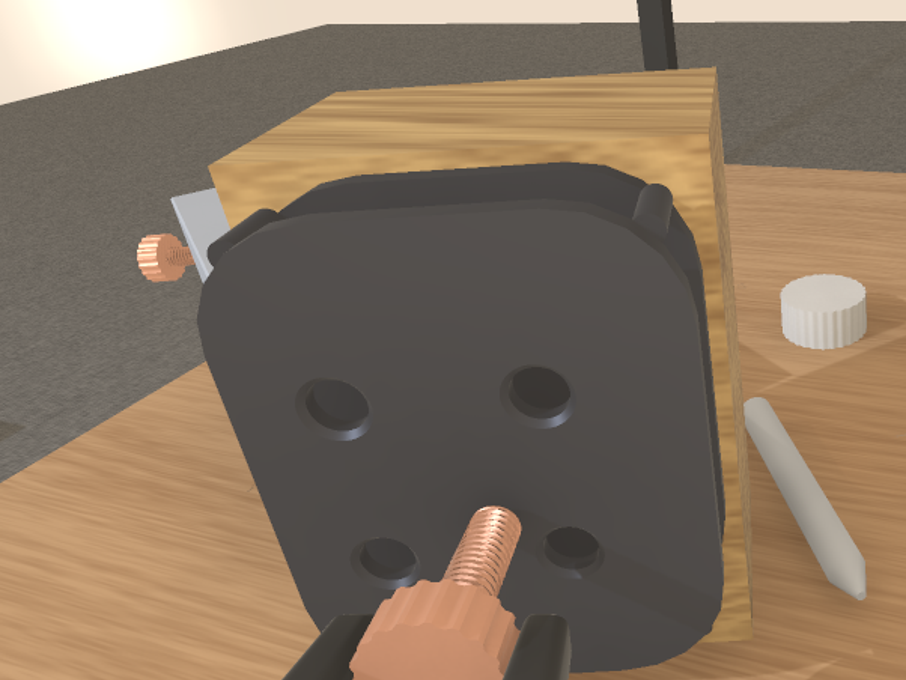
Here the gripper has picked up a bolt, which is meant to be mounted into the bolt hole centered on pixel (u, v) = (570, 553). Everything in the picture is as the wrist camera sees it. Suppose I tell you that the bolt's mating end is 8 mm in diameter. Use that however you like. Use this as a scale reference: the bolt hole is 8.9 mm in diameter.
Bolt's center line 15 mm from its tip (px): (466, 595)
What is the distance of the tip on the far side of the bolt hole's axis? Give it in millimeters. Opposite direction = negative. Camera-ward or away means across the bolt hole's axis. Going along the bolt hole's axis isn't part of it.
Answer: -3
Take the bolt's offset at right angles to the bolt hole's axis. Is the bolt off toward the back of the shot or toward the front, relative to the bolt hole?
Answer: Toward the front
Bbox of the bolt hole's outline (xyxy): [541, 531, 598, 574]
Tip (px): (496, 525)
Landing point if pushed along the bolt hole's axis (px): (499, 518)
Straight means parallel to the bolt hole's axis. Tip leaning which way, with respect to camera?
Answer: Away from the camera.
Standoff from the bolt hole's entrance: 2 mm
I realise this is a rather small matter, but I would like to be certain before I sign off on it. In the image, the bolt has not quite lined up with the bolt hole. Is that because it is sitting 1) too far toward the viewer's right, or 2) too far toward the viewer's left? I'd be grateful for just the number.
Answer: 2
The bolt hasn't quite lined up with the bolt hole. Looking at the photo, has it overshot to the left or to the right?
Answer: It has overshot to the left.
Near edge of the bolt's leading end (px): (502, 506)
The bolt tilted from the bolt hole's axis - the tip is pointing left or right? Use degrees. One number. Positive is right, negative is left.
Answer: 2
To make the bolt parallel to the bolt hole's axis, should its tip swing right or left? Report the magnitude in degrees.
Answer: 2 degrees left
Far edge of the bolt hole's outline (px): (563, 573)
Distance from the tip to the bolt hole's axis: 13 mm
